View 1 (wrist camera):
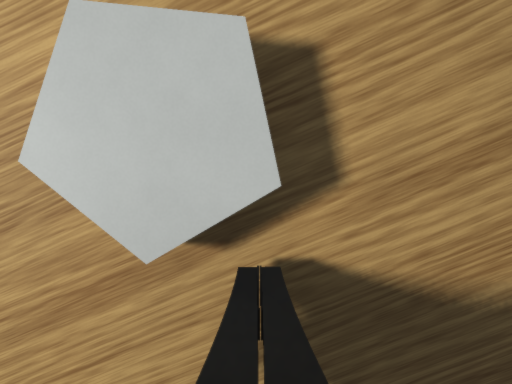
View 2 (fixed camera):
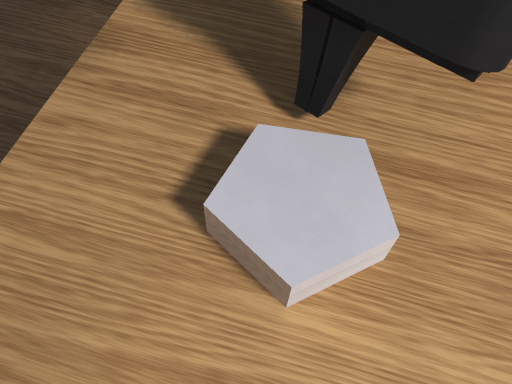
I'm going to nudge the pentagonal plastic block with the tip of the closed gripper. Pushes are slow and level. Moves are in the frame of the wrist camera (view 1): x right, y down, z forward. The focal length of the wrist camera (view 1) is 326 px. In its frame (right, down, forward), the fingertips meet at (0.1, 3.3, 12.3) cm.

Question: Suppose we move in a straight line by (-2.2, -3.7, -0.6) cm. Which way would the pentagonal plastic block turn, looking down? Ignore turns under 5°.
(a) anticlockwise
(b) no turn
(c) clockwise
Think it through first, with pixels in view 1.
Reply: The push goes from (259, 279) to (199, 182).
In view 1, it goes mostly up.
The center of mass is at (163, 131).
The push's line passes through the center of mass.
Pushing up, through the center of mass, slides it with almost no turn.
Answer: b
